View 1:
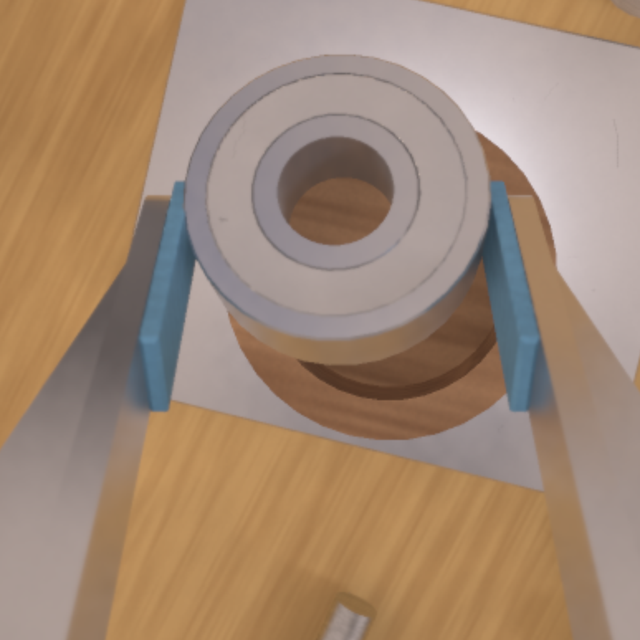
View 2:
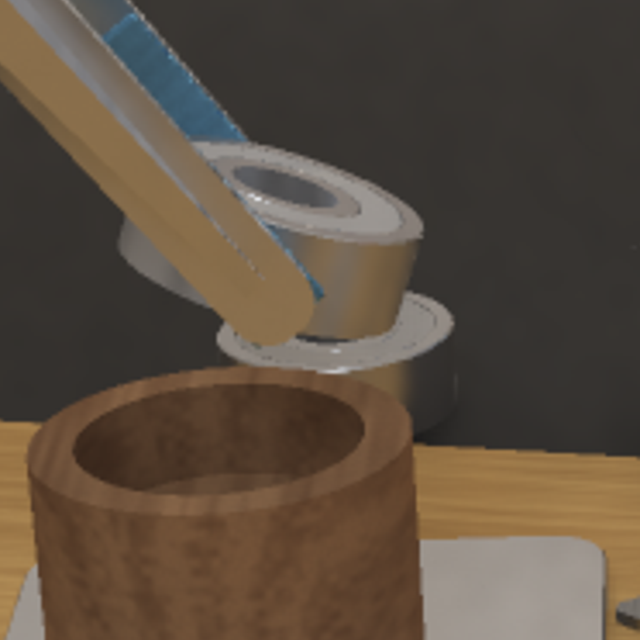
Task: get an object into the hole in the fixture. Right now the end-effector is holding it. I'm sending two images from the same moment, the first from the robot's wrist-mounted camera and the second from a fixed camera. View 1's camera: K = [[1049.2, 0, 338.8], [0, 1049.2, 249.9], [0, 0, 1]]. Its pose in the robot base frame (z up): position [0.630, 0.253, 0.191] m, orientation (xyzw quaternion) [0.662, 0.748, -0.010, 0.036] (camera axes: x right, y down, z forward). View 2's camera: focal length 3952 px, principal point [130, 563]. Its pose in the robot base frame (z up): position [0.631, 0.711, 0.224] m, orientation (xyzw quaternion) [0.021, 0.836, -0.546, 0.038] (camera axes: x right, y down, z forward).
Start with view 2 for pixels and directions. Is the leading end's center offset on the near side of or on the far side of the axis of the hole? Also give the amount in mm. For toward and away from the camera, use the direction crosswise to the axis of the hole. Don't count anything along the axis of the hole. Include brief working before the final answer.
Leading end at [257, 281], hole at [218, 437]
Gap along the axis ≈ 17.9 mm
Pushed straight in, it lands at [267, 415]
Its miss has a component of 18.5 px to the far side
Scale that way ≈ 2.95 px/mm
Offset = 18.5 / 2.95 = 6.3 mm
Answer: 6.3 mm to the far side
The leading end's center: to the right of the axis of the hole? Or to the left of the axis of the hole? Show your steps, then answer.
Leading end at [257, 281], hole at [218, 437]
Gap along the axis ≈ 17.9 mm
Pushed straight in, it lands at [267, 415]
Its miss has a component of 50.6 px right
Scale that way ≈ 7.93 px/mm
Offset = 50.6 / 7.93 = 6.4 mm
Answer: right
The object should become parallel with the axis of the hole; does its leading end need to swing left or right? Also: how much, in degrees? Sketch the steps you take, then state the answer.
Leading end at [257, 281]
10 mm back along its center line: [279, 206]
If it were straight, that would be at [251, 205]
The difference has a component of 28.2 px right
At about 8.07 px/mm, that's 28.2 / 8.07 = 3.5 mm
Its back end leans asin(3.5 / 10) = 20° that way, so its leading end points left
Answer: 20 deg right
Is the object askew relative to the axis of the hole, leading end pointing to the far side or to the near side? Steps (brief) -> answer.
If it were straight, the object would be seen about 70° from end-on
It's seen about 74° from end-on
Its back end leans 74 - 70 = 4° to the far side, so its leading end points to the near side
Answer: near side
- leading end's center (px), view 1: [342, 226]
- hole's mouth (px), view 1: [388, 274]
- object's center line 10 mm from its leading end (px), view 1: [336, 198]
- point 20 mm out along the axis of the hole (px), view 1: [385, 283]
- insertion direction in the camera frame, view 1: [0.07, -0.03, 1.00]
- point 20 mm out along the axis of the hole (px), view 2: [205, 286]
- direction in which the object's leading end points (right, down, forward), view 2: [-0.27, 0.90, 0.34]
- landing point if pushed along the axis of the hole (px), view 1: [350, 225]
